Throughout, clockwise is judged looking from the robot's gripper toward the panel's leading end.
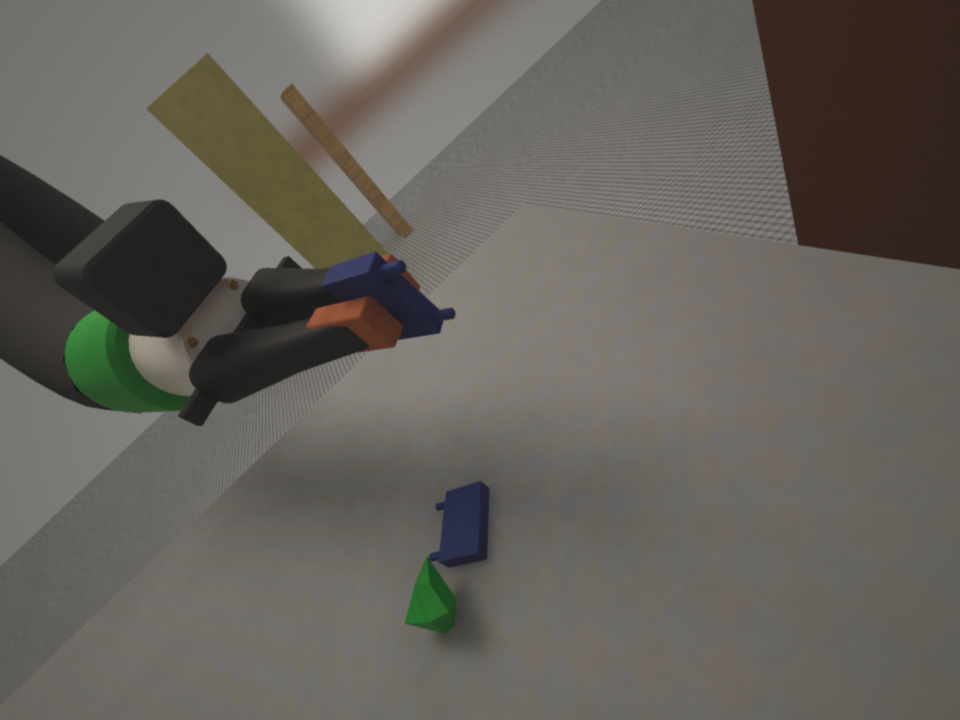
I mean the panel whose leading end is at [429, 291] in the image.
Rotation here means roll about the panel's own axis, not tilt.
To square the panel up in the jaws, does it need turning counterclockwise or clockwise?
counterclockwise
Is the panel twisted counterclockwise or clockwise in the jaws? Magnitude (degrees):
clockwise, 6°
